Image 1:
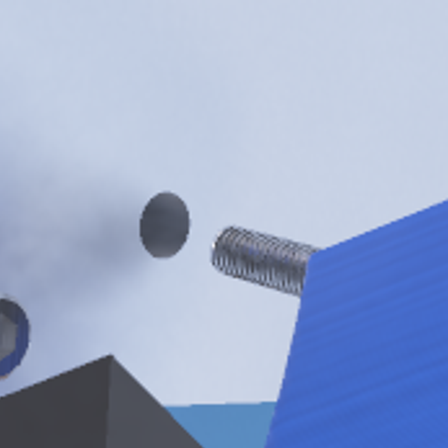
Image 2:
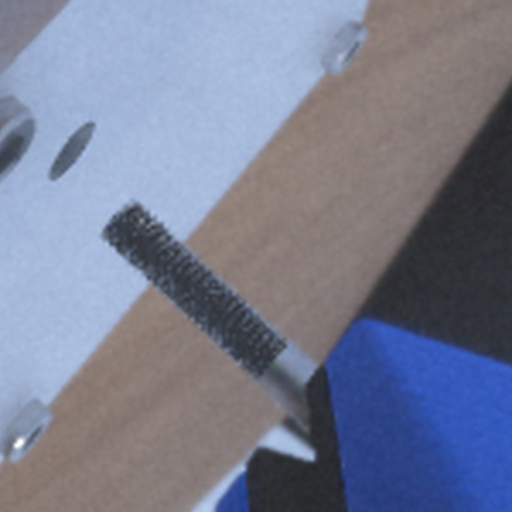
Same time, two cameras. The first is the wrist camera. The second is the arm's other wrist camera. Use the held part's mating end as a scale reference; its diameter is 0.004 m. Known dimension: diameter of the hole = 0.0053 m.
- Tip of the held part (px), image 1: x=227, y=249
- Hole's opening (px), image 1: x=165, y=225
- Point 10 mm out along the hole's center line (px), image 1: x=252, y=236
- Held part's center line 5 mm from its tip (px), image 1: x=272, y=262
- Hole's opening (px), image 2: x=71, y=151
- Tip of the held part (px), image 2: x=118, y=218
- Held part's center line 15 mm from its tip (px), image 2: x=273, y=361
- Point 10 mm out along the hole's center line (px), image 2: x=181, y=232
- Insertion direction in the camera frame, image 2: [-0.78, -0.55, 0.29]
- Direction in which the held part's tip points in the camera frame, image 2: [-0.71, -0.63, 0.32]
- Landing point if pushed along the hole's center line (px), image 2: x=60, y=174
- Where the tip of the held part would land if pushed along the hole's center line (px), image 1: x=181, y=242
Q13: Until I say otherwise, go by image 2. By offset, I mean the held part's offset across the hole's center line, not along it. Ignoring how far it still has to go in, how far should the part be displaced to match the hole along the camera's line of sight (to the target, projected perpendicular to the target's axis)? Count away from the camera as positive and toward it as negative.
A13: -1.4 mm
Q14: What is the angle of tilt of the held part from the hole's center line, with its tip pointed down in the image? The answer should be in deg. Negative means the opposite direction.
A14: -6
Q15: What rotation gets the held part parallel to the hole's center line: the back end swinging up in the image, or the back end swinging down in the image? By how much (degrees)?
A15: Up, 6°
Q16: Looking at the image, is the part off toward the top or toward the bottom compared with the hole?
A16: It's off toward the bottom of the image.
